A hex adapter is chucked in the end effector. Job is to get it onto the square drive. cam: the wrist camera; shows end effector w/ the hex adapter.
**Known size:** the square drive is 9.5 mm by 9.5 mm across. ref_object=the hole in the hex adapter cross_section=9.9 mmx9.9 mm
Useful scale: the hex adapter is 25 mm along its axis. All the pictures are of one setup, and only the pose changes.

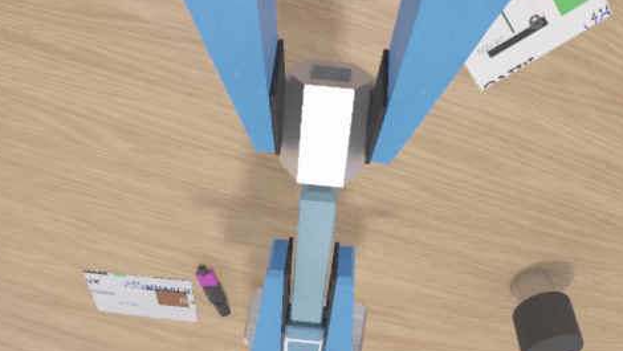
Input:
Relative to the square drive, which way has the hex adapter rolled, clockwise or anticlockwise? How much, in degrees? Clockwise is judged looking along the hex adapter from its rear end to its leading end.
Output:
0°
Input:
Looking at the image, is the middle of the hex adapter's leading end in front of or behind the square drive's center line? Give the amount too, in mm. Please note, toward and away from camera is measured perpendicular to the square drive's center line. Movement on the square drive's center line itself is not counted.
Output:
0 mm
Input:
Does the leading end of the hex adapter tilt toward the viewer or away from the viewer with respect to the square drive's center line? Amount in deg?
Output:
0°
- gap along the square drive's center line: 6 mm

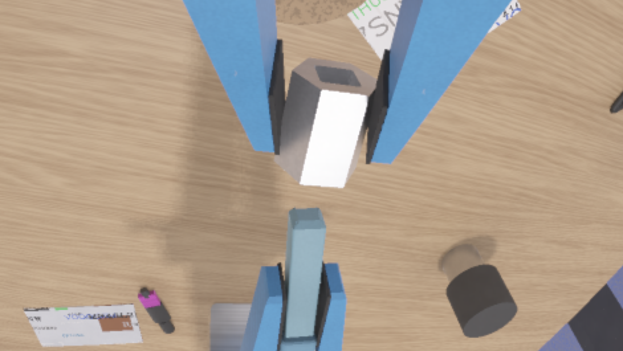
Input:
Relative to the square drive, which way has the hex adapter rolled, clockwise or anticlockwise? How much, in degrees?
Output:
clockwise, 1°
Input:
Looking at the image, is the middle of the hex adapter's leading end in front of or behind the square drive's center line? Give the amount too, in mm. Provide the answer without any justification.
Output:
in front, 5 mm
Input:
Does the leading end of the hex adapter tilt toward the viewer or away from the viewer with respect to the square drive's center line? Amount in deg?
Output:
away, 2°
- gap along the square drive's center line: 18 mm

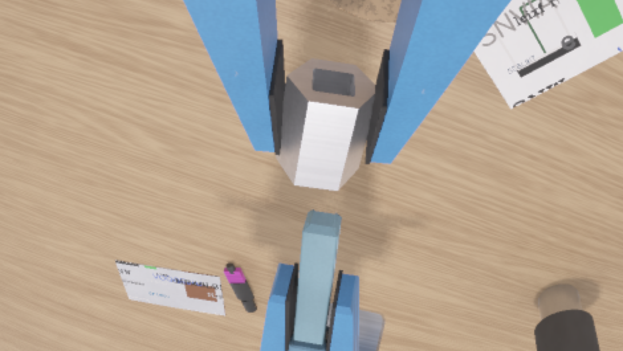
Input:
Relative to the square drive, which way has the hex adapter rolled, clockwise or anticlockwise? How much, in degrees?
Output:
anticlockwise, 8°
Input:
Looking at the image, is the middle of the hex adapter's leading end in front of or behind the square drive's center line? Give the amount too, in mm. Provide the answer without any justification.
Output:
behind, 4 mm
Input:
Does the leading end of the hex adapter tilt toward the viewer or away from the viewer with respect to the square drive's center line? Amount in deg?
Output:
away, 10°
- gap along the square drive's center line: 14 mm

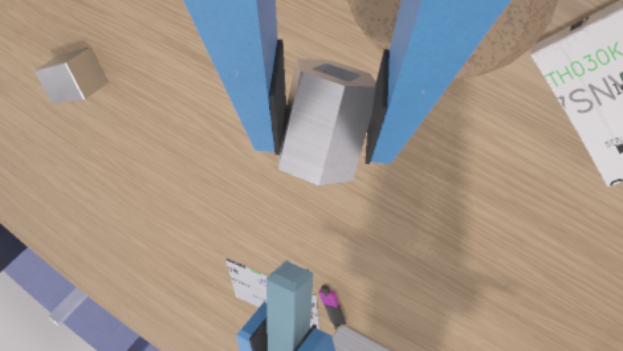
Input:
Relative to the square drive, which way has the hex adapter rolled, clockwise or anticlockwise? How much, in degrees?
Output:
anticlockwise, 8°
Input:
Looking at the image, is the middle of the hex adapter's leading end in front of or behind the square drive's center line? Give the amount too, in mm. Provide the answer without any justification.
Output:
behind, 11 mm
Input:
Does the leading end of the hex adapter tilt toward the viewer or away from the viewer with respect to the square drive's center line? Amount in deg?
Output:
toward, 6°
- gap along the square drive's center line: 27 mm

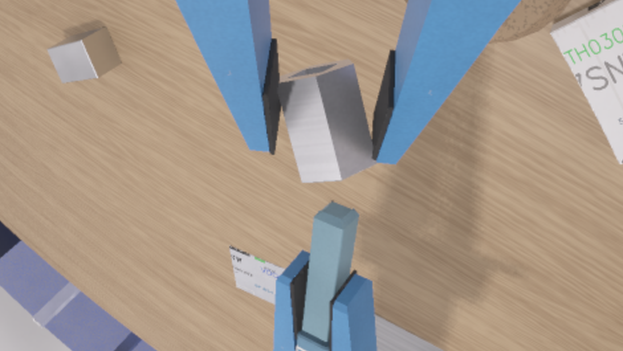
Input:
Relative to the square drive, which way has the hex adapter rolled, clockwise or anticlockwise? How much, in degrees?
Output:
anticlockwise, 6°
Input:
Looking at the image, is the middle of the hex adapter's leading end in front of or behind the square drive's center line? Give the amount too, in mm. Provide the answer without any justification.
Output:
in front, 2 mm
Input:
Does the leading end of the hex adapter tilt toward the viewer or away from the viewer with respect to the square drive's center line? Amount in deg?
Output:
toward, 10°
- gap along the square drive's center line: 14 mm

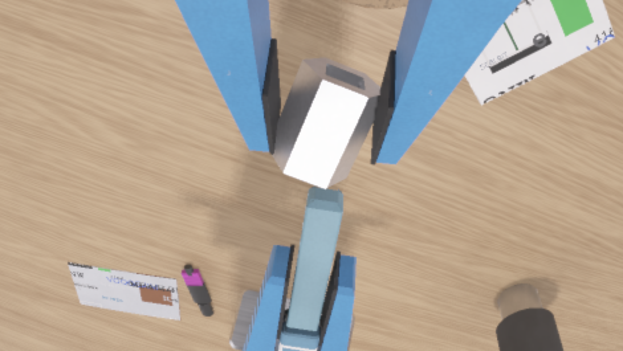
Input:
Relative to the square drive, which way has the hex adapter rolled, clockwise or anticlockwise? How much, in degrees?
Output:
0°
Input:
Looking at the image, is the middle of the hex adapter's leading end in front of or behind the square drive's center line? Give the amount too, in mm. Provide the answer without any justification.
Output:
behind, 1 mm
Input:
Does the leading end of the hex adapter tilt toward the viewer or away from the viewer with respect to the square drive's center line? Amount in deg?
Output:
toward, 2°
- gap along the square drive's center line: 7 mm

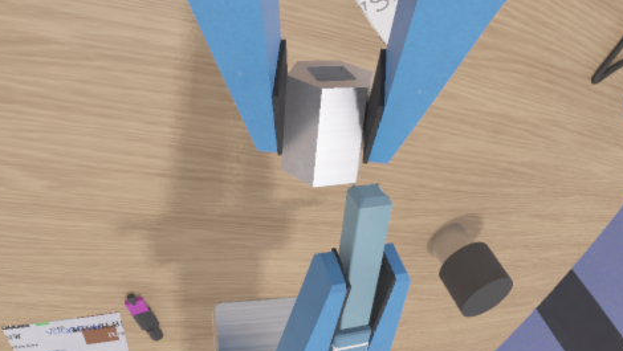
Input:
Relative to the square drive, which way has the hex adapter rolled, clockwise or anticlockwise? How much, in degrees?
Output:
anticlockwise, 1°
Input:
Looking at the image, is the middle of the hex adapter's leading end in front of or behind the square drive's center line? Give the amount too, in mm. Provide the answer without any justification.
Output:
behind, 1 mm
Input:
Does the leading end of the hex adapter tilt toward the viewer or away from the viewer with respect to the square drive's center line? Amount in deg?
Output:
0°
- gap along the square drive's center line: 5 mm

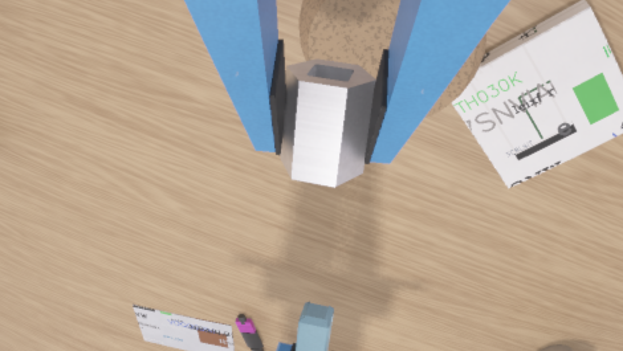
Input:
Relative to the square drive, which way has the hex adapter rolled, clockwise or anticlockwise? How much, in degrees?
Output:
0°
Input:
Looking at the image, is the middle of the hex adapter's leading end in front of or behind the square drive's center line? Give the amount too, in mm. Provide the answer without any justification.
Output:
0 mm
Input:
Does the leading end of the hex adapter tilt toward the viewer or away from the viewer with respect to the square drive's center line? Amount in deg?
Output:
0°
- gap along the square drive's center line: 50 mm
